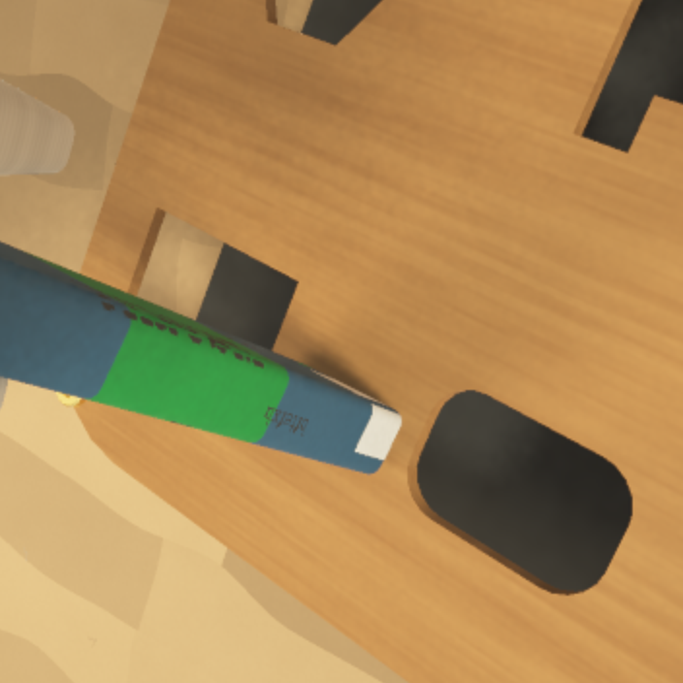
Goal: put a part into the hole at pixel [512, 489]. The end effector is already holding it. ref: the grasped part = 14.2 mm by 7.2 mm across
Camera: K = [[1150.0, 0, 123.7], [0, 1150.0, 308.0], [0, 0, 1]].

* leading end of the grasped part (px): (333, 417)
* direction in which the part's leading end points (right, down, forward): [0.58, 0.22, 0.78]
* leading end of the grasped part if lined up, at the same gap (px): (508, 490)
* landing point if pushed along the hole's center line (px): (338, 416)

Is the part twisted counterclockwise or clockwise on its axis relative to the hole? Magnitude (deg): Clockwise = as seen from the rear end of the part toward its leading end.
counterclockwise, 3°

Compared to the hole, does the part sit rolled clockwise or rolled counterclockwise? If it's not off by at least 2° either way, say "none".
counterclockwise

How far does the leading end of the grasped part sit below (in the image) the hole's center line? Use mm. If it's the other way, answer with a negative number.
-10.2

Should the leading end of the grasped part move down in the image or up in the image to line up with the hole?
down

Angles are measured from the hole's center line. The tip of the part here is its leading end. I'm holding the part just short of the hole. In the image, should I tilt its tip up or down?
Up

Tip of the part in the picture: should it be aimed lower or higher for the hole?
higher

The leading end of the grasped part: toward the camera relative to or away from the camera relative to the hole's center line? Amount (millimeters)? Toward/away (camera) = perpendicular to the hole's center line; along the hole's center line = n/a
away, 16.9 mm

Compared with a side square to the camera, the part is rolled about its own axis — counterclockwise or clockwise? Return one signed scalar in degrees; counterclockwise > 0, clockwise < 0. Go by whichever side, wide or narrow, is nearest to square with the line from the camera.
-8

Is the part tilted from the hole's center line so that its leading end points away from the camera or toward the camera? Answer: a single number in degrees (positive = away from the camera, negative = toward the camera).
8
